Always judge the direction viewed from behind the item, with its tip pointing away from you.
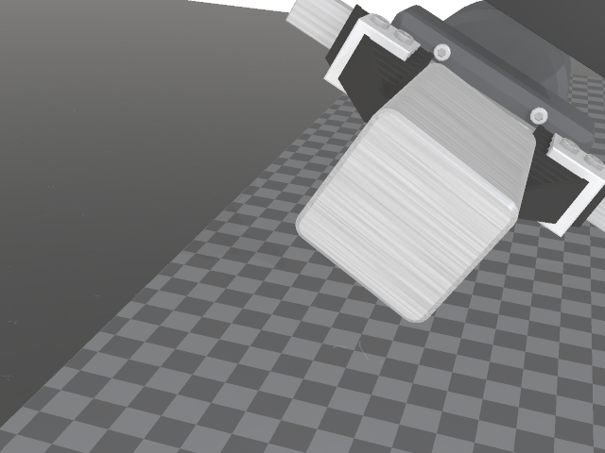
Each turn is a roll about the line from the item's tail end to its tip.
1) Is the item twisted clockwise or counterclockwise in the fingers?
Counterclockwise
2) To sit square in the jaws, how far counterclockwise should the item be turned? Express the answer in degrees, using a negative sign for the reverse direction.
-4
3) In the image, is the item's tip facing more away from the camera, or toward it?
Toward
